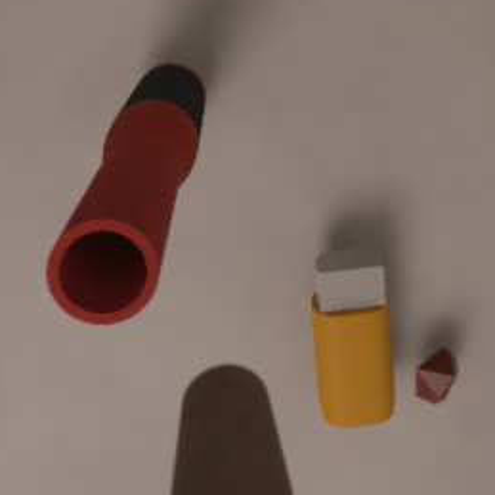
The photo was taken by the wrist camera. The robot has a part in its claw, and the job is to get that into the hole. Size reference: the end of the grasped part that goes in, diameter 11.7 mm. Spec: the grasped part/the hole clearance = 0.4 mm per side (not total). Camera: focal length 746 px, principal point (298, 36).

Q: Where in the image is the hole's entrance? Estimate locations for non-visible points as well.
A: (103, 272)
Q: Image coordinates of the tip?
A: (225, 405)
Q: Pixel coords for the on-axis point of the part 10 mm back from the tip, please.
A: (229, 468)
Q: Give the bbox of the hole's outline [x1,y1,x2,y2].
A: [58, 230, 147, 313]
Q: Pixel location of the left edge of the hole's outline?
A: (58, 265)
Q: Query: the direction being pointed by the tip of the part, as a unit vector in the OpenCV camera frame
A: [-0.13, -0.12, 0.98]
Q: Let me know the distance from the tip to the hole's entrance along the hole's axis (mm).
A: 28.1 mm
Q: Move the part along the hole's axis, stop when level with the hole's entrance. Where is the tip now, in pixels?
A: (227, 287)
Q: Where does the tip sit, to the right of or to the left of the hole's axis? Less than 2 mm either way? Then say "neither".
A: Right
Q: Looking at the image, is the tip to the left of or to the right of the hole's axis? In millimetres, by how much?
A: Right, 18.0 mm
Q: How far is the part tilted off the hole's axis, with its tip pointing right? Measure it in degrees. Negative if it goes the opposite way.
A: -2
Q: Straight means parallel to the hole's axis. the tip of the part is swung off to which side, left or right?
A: left
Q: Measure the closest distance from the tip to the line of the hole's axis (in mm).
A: 18.0 mm
